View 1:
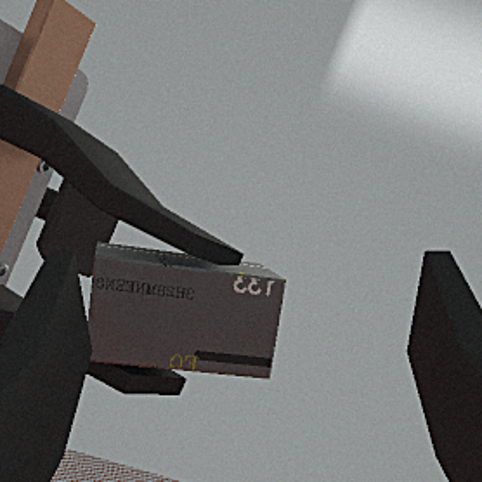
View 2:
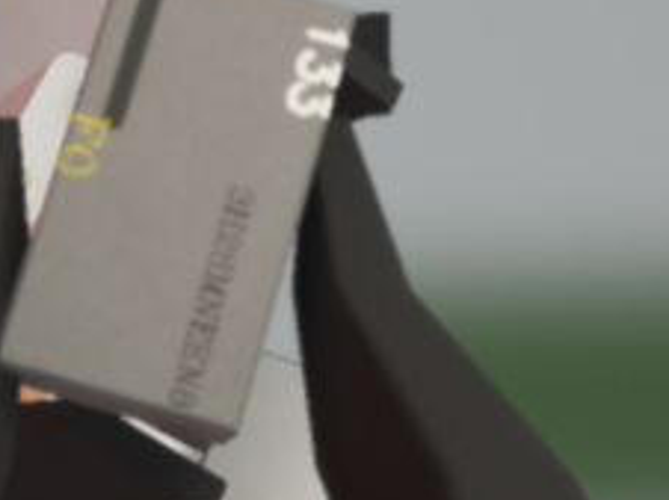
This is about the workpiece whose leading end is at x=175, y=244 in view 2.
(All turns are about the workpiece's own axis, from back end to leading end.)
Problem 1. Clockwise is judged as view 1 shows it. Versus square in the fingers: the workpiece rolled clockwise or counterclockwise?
Counterclockwise

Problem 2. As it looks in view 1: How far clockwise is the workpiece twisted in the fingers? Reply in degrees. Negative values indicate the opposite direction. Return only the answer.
-16

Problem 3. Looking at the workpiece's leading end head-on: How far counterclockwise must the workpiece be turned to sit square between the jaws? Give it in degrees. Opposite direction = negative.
-16

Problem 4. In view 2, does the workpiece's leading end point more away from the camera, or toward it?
Away
